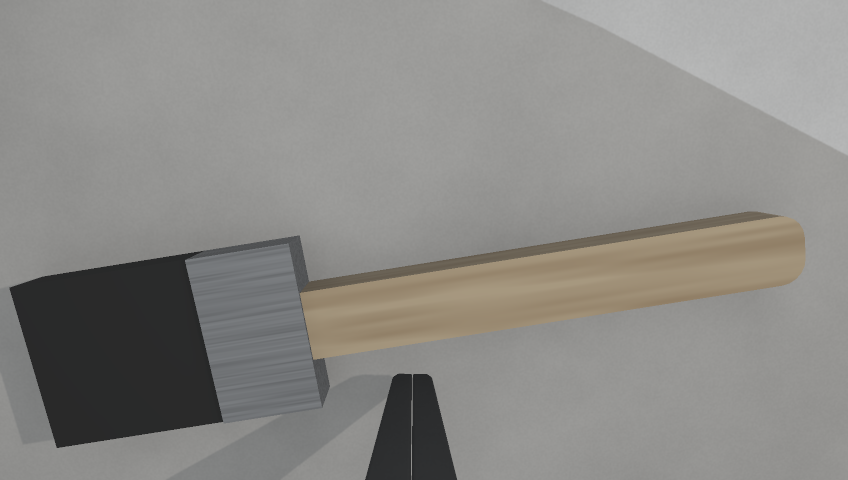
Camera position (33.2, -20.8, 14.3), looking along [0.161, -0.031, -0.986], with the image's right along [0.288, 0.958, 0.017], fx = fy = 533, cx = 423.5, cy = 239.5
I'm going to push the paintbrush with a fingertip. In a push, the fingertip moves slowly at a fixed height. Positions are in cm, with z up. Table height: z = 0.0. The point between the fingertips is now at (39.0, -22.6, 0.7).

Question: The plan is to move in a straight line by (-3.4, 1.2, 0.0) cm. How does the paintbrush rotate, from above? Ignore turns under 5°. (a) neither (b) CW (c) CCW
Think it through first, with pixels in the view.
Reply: The push goes from (412, 379) to (416, 247).
In the view, it goes mostly up.
The center of mass is at (340, 315).
The push's line passes right of the center of mass.
Pushing up, right of the center of mass, turns it counterclockwise.
Answer: c

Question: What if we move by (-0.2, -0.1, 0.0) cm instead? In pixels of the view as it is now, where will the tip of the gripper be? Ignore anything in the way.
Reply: (406, 373)

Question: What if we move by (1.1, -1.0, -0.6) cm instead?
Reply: (388, 413)
